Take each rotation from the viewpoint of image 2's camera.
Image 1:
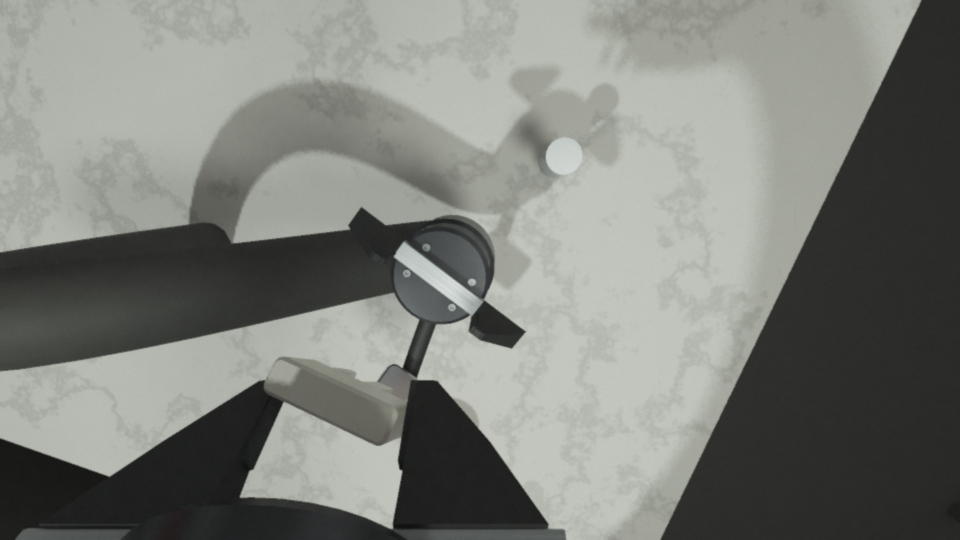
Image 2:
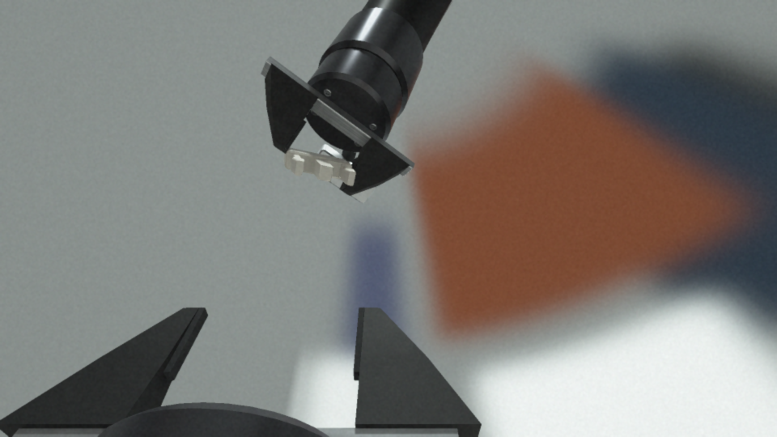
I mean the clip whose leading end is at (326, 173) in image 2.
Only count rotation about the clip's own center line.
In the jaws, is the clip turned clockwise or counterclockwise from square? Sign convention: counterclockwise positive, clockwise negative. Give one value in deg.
+22
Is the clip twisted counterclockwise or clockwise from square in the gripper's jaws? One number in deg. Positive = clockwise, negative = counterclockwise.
-22
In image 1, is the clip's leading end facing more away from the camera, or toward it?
away
